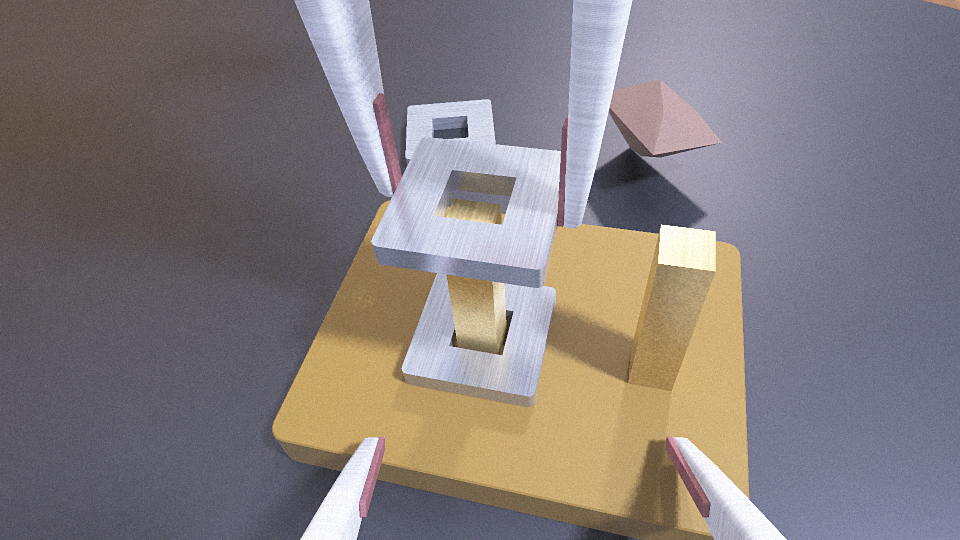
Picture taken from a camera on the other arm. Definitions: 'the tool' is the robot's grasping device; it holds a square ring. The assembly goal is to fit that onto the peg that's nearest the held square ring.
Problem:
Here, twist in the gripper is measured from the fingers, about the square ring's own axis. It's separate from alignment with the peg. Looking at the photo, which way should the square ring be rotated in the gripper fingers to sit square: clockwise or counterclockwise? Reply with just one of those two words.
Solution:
clockwise

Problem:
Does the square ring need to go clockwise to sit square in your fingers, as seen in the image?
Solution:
Yes

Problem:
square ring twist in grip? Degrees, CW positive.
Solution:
-3°

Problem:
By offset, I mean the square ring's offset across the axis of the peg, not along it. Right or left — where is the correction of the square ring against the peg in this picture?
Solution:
Left

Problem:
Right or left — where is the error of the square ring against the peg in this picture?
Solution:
Right

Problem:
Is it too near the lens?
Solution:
No

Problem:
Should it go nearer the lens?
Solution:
Yes

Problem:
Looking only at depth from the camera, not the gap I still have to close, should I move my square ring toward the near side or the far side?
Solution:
Toward the near side.
